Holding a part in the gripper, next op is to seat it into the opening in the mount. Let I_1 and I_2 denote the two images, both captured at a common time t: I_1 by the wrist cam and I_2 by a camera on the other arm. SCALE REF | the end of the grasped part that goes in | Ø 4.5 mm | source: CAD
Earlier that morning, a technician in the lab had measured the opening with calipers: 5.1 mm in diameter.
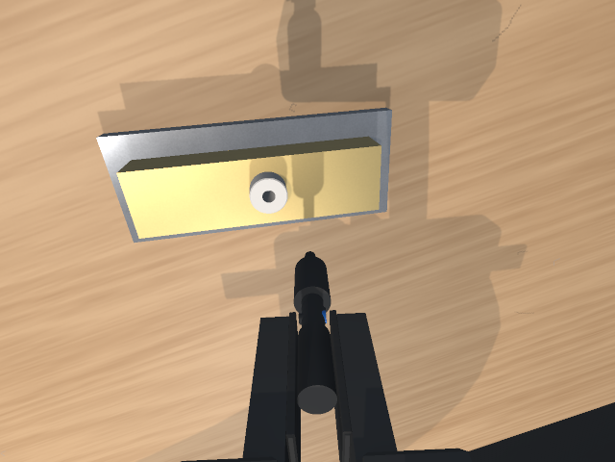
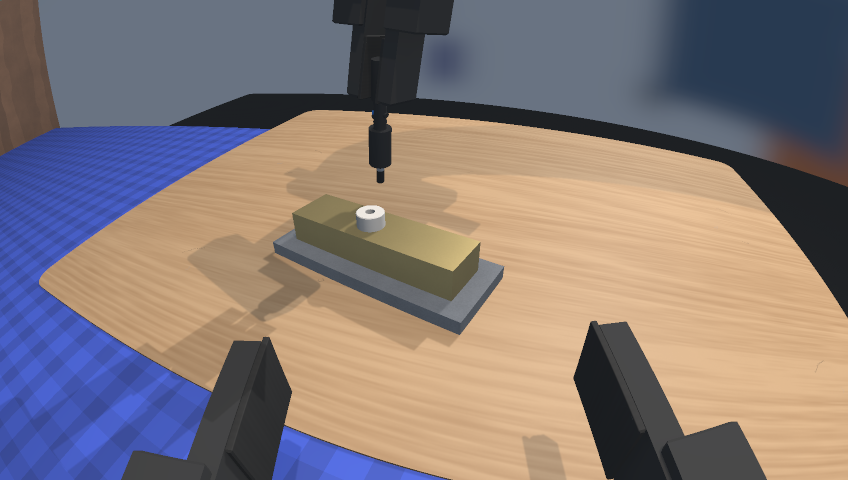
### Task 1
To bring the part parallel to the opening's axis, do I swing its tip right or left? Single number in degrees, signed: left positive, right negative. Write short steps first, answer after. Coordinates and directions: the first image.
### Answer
Tip at [310, 255]
50 mm back along its center line: [314, 336]
If it were straight, that would be at [335, 347]
The difference has a component of 19.4 px left
At about 3.5 px/mm, that's 19.4 / 3.5 = 5.5 mm
Its tail end leans asin(5.5 / 50) = 6° that way, so its tip points right
So: 6
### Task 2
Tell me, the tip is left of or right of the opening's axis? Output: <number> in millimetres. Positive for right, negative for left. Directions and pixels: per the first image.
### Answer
11.1
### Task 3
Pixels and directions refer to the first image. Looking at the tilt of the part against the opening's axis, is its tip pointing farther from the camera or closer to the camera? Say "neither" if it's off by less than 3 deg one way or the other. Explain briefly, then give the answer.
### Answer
If it were straight, the part would be seen about 33° from end-on
It's seen about 27° from end-on
Its tail end leans 33 - 27 = 6° closer to the camera, so its tip points farther from the camera
So: farther
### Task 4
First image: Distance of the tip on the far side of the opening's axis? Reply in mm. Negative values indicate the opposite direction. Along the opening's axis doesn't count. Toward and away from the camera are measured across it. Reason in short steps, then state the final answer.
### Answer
The first image: tip at [310, 255], opening at [268, 196]
The second image: tip at [380, 181], opening at [370, 211]
Let g be the gap along the axis, d the offset away from the first image's camera, and s the offset to the right in the first image
s ≈ 11.1 mm
In the first image it looks 26.2 mm out along the axis: 0.37 g + 0.92 d - 0.1 s = 26.2
In the second image it looks 16.6 mm out along the axis: 0.88 g + 0.39 d + 0.27 s = 16.6
Solving: g = 2.8 mm, d = 28.6 mm
So: 28.6
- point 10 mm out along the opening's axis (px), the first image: [270, 207]
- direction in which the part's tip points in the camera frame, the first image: [-0.02, -0.39, 0.92]
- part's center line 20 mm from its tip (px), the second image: [380, 150]
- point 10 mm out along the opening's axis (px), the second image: [368, 193]
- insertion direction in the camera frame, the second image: [0.00, 0.85, 0.53]
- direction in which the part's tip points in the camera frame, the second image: [-0.05, 0.76, 0.65]
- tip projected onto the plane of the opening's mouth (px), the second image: [380, 186]
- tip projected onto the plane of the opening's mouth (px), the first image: [309, 252]
